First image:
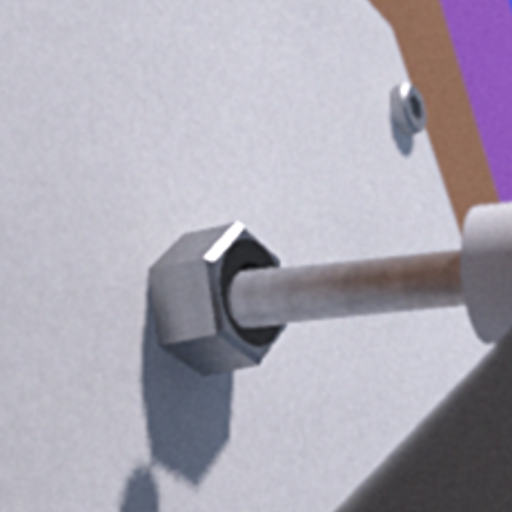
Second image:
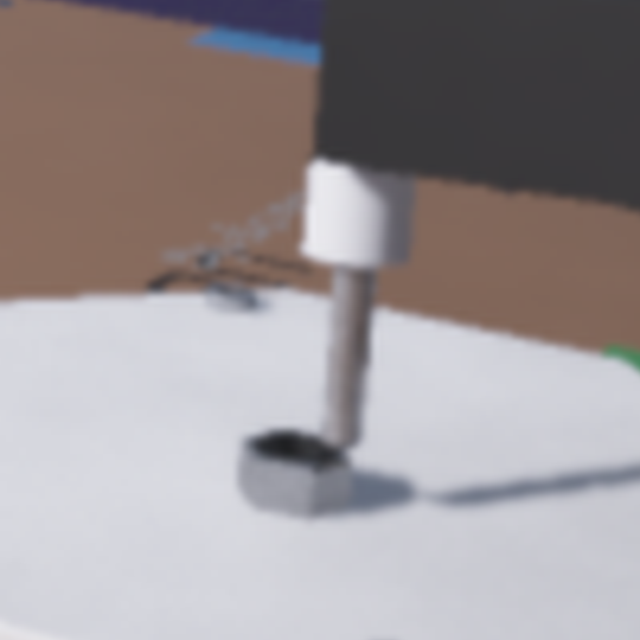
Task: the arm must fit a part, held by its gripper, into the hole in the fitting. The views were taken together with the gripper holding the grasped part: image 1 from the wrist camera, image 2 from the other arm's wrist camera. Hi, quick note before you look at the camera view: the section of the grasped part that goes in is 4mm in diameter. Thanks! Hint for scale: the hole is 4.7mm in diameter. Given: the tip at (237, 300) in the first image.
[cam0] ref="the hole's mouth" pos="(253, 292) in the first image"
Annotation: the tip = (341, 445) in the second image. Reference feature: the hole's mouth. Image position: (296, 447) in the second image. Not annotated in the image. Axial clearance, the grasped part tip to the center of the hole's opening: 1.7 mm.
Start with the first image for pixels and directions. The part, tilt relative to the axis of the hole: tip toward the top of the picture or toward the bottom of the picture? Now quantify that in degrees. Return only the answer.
6° up
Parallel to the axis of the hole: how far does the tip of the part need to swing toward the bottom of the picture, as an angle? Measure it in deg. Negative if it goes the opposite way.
6
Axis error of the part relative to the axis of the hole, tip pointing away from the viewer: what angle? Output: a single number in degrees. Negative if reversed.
-4
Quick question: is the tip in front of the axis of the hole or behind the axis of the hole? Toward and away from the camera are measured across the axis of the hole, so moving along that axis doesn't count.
In front
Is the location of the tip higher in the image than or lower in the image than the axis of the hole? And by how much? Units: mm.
0 mm
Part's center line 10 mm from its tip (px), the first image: (373, 286)
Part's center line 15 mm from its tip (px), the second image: (354, 287)
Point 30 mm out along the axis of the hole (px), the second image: (319, 140)
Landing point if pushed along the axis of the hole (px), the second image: (339, 462)
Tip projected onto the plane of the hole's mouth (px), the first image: (216, 304)
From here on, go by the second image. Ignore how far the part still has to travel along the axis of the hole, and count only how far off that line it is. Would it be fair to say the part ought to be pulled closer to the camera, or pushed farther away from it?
pushed
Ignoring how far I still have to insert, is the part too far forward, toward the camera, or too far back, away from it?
It's too far forward.
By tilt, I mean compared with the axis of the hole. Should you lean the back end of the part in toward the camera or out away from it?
toward
